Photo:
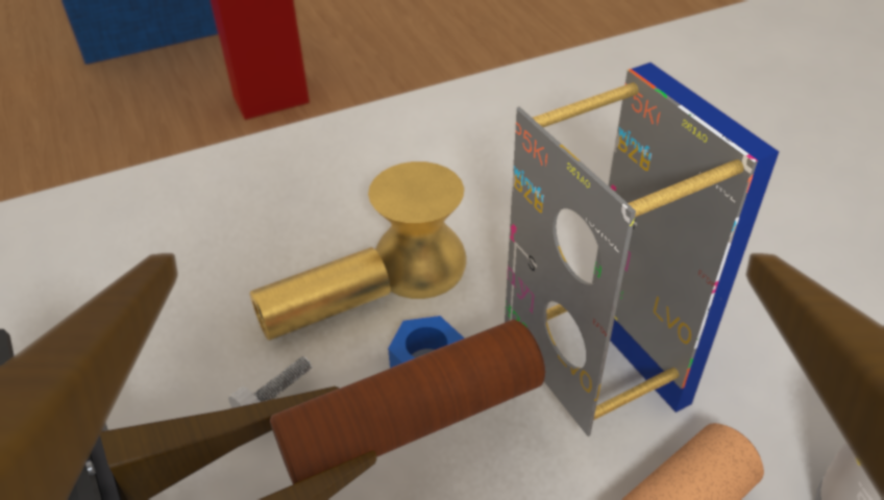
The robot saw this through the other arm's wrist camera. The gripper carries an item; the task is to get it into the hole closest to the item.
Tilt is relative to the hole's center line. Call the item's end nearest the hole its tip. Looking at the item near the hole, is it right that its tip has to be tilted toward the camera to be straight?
No
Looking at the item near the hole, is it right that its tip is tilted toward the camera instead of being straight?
Yes
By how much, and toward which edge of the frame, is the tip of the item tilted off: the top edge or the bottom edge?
2° toward the bottom edge
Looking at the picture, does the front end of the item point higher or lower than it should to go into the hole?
lower
